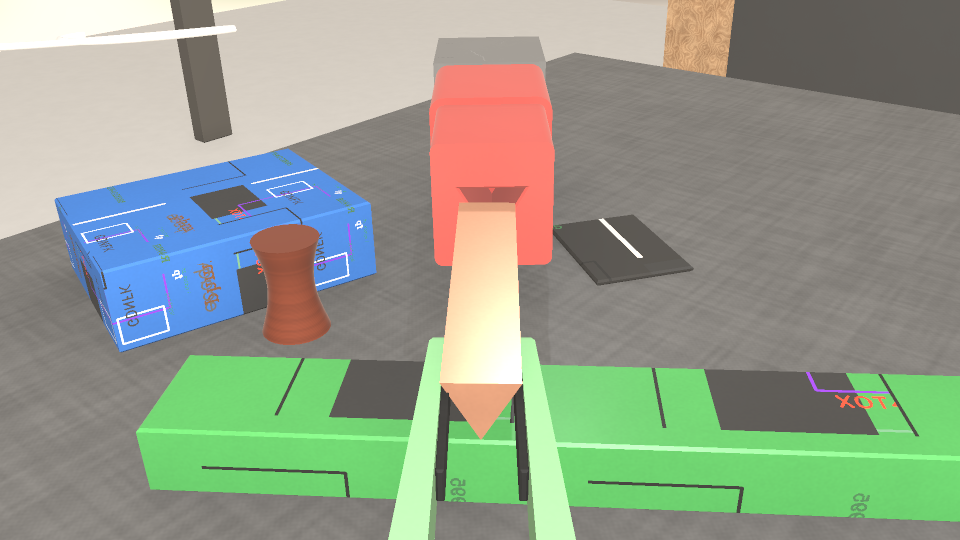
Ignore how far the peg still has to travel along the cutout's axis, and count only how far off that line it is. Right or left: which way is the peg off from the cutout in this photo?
It's off to the left.
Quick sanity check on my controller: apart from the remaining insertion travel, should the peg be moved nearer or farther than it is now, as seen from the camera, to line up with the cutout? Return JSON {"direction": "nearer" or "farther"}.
{"direction": "farther"}
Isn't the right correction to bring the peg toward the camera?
No
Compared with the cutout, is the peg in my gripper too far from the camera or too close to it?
It's too close to the camera.
